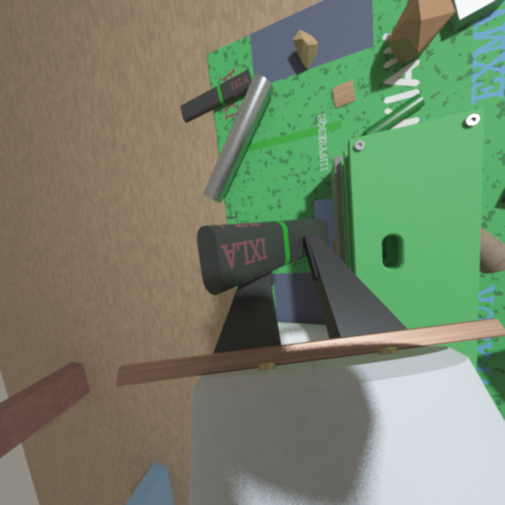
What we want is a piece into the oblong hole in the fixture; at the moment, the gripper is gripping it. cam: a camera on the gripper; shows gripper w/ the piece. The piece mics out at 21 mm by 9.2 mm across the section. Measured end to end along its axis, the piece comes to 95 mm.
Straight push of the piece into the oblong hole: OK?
Not yet. Swing the piece's tail end 20 degrees right and 2 degrees up in the image, pivoting on its leading end. Shift the piece 0.043 m right and 0.011 m down in the image. Then slide it straight in.
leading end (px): (321, 233)
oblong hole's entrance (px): (392, 252)
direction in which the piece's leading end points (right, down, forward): [0.62, -0.16, 0.77]
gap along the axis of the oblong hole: 0.003 m
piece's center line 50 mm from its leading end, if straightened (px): (323, 239)
